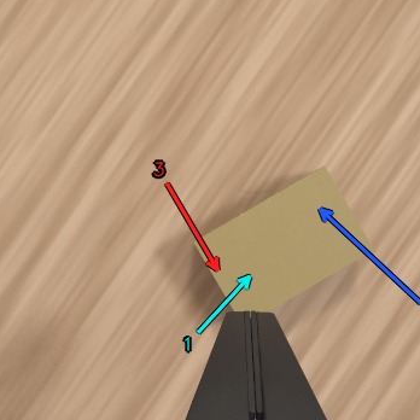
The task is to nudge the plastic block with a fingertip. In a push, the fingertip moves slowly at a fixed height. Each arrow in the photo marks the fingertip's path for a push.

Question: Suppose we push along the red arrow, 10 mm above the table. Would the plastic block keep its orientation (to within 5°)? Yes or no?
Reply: No
